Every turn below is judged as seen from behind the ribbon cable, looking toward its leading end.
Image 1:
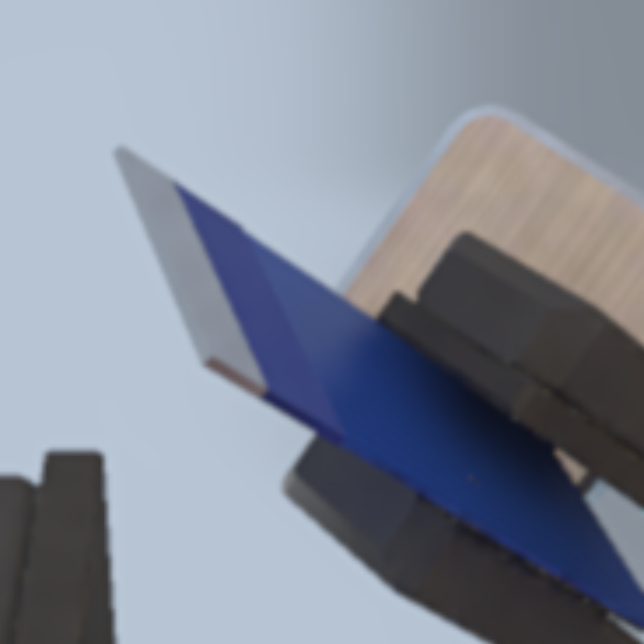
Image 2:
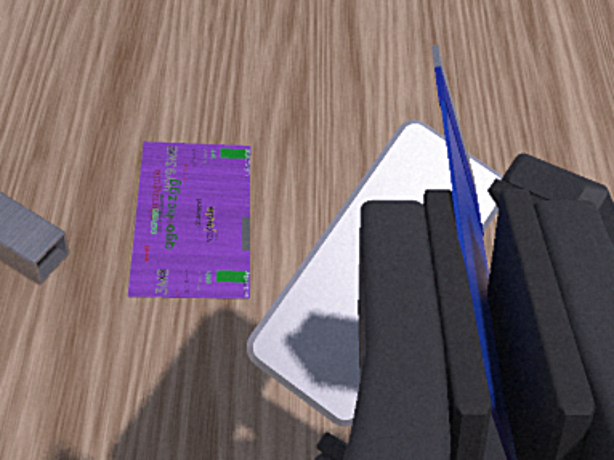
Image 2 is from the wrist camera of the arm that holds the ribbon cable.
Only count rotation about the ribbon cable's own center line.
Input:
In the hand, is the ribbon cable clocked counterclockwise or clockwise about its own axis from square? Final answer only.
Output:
counterclockwise

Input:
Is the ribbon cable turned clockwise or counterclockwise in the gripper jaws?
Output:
counterclockwise
